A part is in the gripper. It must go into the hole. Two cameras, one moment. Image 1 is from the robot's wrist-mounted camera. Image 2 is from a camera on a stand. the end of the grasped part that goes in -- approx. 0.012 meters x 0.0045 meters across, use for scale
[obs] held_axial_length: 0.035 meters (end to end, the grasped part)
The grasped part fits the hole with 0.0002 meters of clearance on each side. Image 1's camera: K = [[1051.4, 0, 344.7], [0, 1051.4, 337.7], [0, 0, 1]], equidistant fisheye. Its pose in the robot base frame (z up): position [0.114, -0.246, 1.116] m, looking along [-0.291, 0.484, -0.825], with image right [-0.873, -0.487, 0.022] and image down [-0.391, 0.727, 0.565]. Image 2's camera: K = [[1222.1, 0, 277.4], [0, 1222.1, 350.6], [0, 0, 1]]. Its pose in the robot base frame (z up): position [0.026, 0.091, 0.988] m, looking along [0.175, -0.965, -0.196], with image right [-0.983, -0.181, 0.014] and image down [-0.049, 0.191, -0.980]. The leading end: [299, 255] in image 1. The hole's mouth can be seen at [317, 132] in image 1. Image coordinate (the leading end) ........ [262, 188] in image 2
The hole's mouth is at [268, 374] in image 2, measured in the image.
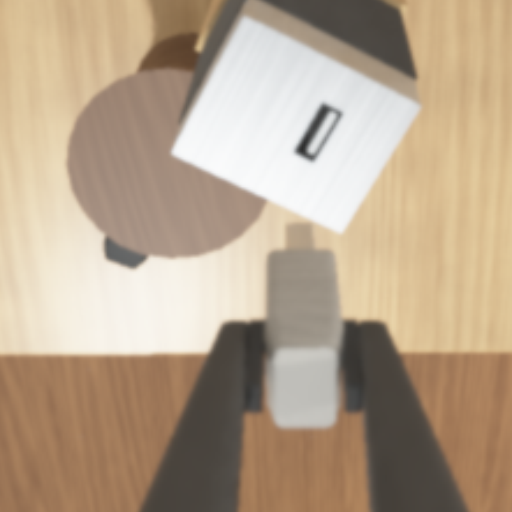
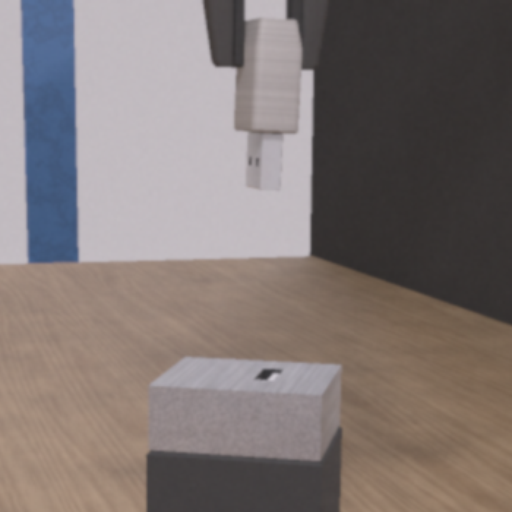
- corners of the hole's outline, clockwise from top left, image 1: [322, 101], [344, 112], [313, 163], [291, 153]
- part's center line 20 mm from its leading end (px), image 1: [302, 324]
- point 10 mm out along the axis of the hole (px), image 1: [317, 154]
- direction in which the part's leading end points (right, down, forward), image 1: [-0.06, -0.57, 0.82]
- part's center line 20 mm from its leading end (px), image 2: [266, 94]
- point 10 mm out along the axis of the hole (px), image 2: [269, 331]
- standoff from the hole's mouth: 4.2 cm
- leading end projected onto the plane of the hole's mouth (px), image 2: [260, 378]
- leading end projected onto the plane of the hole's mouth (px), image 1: [302, 147]

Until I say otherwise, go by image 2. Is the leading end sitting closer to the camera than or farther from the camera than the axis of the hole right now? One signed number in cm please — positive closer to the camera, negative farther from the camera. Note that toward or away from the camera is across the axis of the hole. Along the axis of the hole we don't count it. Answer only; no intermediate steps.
0.4

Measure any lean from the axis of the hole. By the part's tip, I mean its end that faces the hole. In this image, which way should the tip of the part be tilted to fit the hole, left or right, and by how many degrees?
Right, 2 degrees

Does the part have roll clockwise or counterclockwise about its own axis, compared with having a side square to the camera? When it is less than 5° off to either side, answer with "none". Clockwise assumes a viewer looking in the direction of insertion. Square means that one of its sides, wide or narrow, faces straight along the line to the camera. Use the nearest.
counterclockwise

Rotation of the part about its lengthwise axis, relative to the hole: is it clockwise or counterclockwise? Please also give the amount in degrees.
28° counterclockwise

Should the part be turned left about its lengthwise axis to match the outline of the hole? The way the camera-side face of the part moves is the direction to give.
yes
